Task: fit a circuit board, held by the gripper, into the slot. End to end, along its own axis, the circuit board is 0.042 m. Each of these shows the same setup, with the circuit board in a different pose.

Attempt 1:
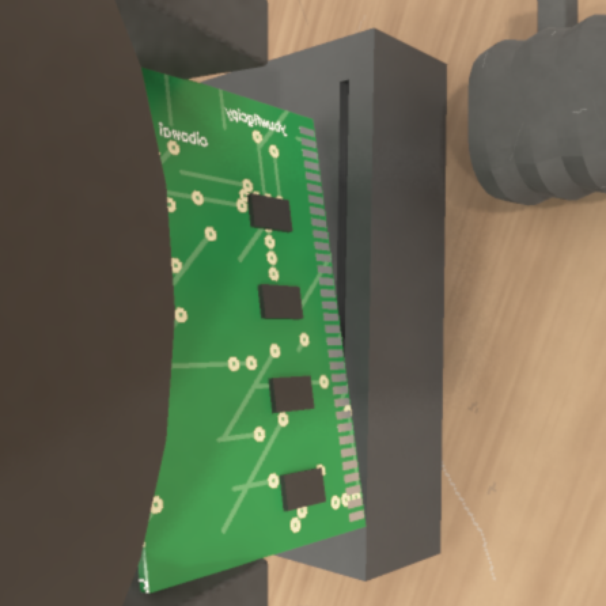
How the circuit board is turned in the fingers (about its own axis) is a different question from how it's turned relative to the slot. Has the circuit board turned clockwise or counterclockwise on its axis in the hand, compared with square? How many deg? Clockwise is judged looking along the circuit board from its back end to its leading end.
counterclockwise, 11°
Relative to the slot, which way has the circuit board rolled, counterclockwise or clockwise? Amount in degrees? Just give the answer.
counterclockwise, 11°
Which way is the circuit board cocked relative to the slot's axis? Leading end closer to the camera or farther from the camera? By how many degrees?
farther, 1°
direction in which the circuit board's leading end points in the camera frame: [0.64, 0.02, 0.77]

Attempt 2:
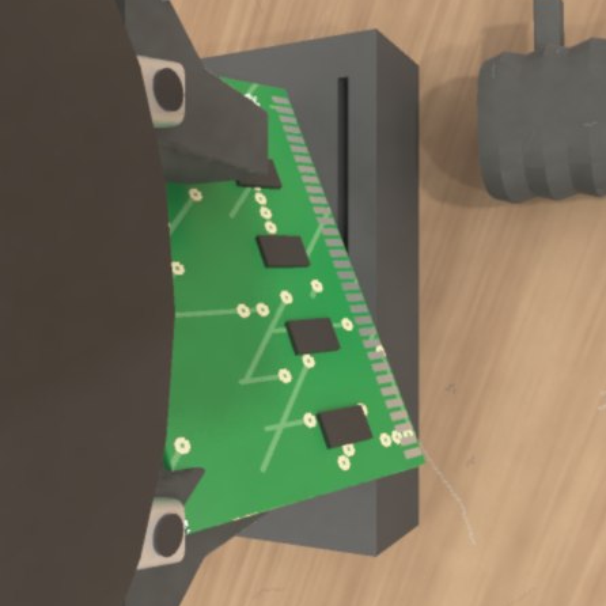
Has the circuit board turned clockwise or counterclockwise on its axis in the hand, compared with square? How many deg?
counterclockwise, 25°
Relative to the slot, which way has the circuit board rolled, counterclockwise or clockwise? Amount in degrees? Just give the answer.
counterclockwise, 26°
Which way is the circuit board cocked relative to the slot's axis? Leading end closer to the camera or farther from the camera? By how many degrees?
closer, 20°
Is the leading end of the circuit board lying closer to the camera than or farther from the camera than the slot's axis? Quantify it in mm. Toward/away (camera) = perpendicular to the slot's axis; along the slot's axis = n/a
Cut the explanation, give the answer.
closer, 4 mm
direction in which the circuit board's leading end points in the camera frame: [0.72, -0.05, 0.69]

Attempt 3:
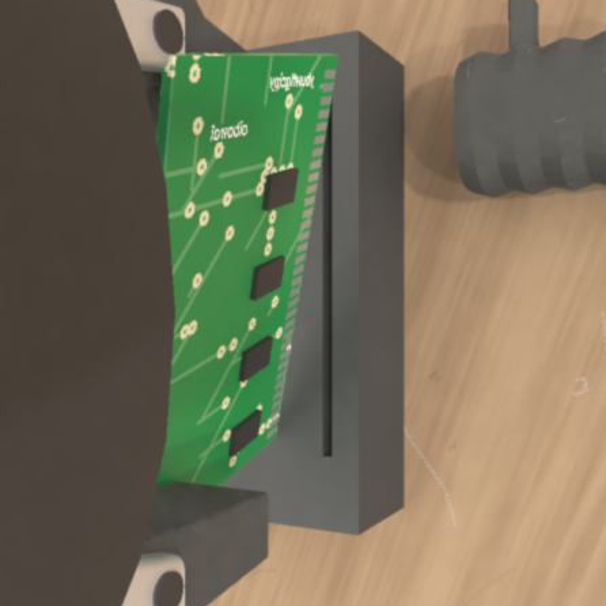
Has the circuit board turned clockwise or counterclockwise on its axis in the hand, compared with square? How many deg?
clockwise, 19°
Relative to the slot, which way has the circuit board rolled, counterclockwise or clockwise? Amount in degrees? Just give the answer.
clockwise, 19°
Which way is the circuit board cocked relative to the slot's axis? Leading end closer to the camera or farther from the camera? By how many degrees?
farther, 3°
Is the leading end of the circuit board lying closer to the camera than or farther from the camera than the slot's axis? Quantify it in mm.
0 mm
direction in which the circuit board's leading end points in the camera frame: [0.41, -0.29, 0.86]

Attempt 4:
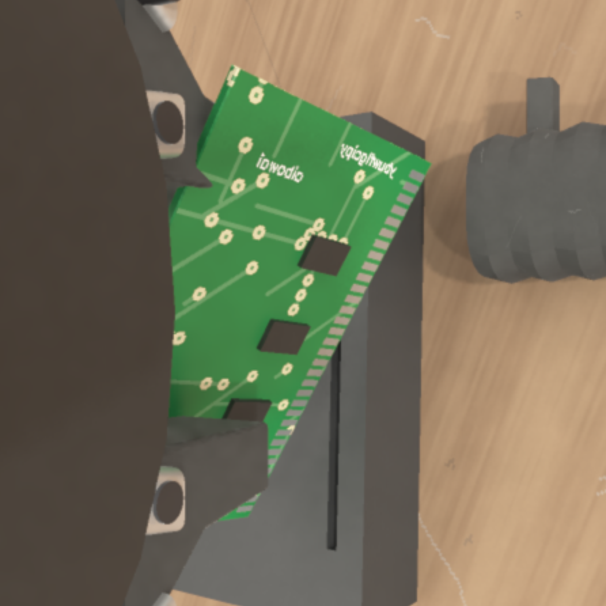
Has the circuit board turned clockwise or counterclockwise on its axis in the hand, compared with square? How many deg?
clockwise, 30°
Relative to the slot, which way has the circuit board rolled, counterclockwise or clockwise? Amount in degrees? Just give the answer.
clockwise, 30°
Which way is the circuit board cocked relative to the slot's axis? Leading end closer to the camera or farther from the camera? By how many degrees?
closer, 7°
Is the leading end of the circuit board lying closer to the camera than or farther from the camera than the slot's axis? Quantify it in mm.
closer, 3 mm
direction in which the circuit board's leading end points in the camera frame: [0.62, 0.11, 0.78]

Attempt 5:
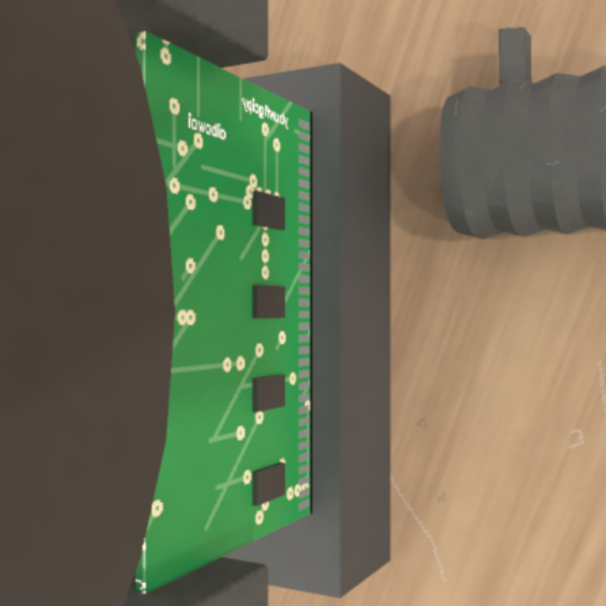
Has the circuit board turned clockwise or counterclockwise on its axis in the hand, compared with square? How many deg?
0°
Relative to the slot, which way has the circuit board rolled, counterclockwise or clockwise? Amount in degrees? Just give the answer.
0°
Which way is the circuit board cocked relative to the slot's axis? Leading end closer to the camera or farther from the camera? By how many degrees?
0°
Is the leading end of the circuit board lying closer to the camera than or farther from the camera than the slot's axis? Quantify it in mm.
0 mm
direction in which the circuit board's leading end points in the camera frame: [0.45, 0.00, 0.89]
